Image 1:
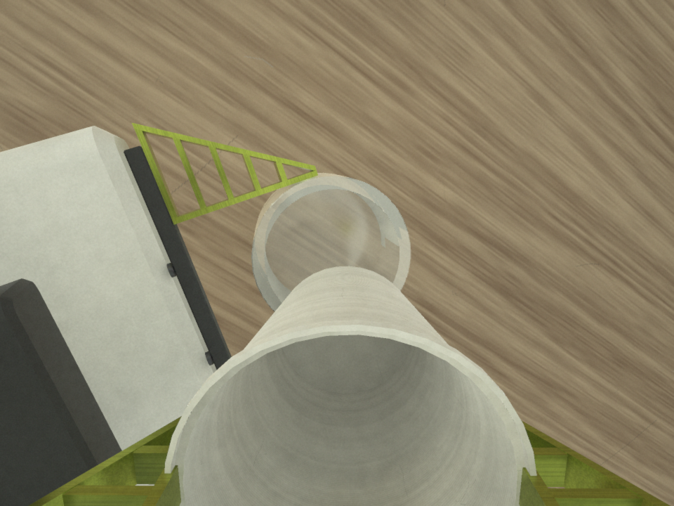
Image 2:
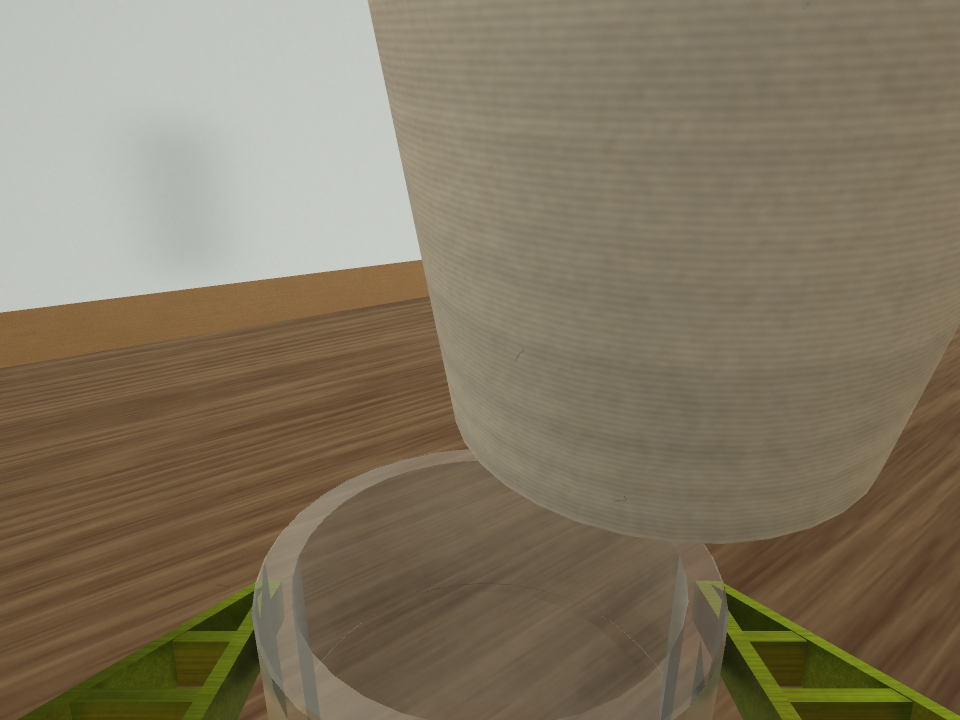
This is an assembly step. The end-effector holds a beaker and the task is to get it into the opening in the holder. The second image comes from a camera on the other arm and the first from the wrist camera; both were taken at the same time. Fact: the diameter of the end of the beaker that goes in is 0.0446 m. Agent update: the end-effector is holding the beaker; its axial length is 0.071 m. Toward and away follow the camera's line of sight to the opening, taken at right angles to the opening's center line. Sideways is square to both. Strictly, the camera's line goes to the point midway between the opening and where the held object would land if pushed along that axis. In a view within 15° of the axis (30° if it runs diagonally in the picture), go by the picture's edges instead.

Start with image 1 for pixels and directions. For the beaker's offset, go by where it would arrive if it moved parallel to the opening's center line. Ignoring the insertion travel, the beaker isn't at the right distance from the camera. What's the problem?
It's too far from the camera.

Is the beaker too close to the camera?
No.

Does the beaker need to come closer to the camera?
Yes.

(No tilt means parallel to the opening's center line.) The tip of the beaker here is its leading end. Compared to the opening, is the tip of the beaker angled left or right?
Right.

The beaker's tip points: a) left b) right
b

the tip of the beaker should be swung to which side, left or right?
left
